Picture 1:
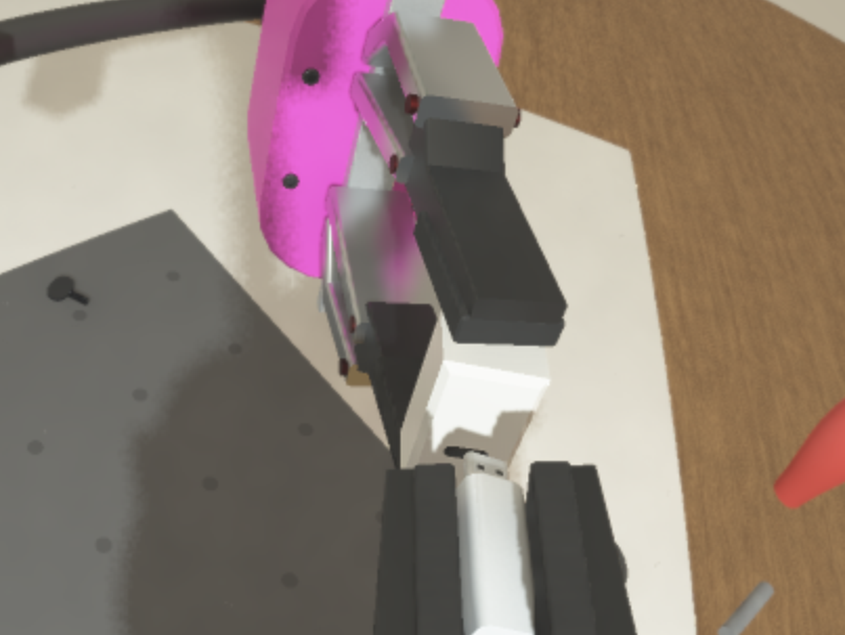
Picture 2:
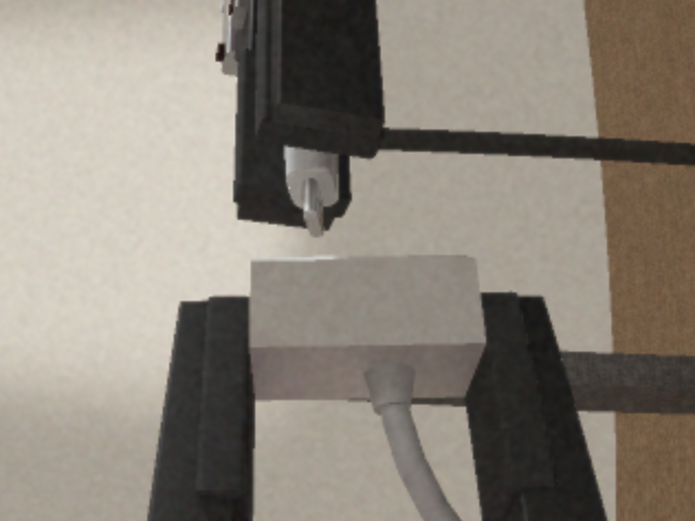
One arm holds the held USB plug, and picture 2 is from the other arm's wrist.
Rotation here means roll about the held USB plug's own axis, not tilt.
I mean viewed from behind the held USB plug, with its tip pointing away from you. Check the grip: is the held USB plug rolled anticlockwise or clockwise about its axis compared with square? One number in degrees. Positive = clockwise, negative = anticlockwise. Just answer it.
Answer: +25
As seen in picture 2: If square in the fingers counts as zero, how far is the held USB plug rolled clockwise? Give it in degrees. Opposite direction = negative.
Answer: -25
